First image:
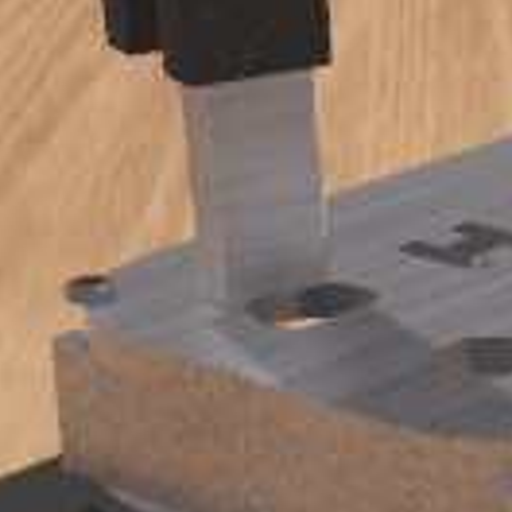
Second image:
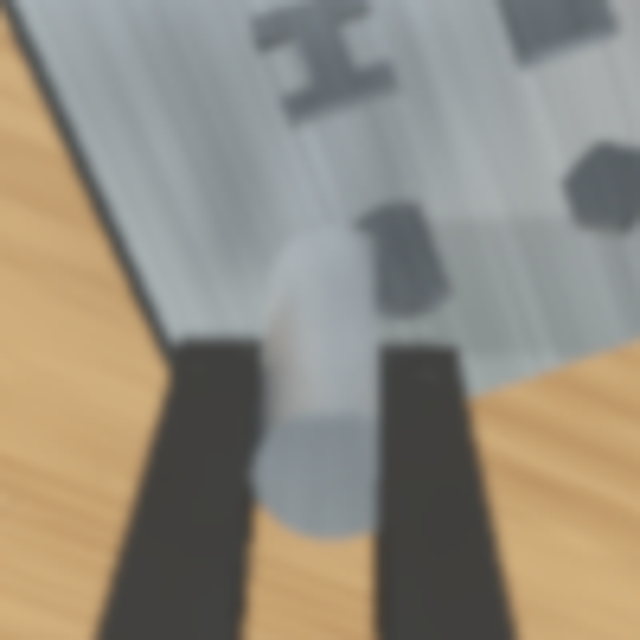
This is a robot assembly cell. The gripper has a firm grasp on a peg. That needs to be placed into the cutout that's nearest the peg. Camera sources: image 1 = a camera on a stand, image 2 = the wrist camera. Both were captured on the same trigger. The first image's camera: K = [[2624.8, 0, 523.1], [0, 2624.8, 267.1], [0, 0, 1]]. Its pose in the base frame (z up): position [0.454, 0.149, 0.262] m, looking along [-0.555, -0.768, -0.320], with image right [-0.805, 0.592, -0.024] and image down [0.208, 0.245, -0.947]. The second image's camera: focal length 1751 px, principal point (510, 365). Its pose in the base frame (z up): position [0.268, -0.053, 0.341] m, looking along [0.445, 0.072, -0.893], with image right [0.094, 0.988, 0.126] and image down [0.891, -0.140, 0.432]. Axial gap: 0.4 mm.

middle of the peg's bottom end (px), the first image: (265, 284)
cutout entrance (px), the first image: (314, 304)
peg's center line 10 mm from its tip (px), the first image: (256, 183)
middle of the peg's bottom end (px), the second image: (335, 283)
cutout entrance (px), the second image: (402, 261)
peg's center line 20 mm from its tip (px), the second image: (333, 375)
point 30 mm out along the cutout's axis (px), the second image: (427, 397)
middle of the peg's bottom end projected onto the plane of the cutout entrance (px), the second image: (335, 281)
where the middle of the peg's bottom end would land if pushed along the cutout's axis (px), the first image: (265, 289)
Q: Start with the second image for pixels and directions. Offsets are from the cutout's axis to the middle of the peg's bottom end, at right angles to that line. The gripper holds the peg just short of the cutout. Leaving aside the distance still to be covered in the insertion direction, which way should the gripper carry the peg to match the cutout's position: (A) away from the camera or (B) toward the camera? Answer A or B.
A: B
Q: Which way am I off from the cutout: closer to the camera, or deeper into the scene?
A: Deeper into the scene.
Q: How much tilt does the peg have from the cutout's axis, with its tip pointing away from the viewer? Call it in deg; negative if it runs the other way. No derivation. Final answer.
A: -1
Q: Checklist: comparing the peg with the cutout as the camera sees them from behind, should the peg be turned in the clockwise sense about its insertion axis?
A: No
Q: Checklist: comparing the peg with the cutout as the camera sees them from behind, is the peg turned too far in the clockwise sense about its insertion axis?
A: Yes
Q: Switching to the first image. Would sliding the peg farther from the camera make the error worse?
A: Yes
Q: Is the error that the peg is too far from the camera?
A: Yes
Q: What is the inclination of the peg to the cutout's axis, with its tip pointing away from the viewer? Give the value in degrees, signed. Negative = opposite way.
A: -2
